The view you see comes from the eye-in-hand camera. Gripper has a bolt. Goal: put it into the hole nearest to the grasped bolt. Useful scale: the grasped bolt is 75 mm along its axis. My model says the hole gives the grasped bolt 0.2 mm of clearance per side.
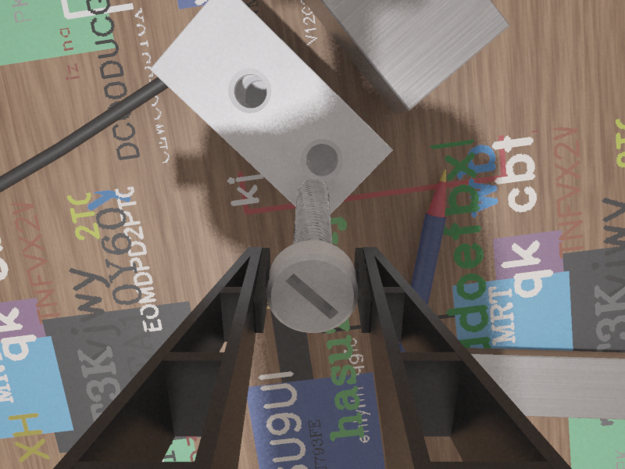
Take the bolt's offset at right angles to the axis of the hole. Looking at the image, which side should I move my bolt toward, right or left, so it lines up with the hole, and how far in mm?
Right, 3 mm
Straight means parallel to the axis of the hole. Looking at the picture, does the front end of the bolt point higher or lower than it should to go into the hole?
higher
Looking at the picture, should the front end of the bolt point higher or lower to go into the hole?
lower
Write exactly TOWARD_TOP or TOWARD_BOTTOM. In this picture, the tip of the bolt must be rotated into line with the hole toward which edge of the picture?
TOWARD_BOTTOM
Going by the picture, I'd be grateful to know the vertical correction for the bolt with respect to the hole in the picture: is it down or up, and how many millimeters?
Up, 12 mm
